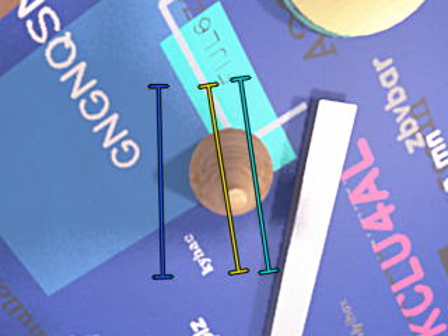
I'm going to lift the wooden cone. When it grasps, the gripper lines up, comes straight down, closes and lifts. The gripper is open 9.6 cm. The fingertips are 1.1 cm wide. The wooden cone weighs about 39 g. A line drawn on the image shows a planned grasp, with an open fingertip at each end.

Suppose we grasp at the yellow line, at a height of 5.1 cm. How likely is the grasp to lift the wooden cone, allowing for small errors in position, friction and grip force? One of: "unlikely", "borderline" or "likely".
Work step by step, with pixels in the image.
Open fingertips: (208, 85) and (238, 271)
Way in: clear.
The fingers overlap it by 2.5 cm from their tips.
Width at the pads: 2.2 cm
Once gripped, the pads press on it about 15° from head-on.
Weight: about 39 g
Center of mass: (232, 180), 0.5 cm horizontally from the middle of where it's gripped
The pads can hold that.
Answer: likely
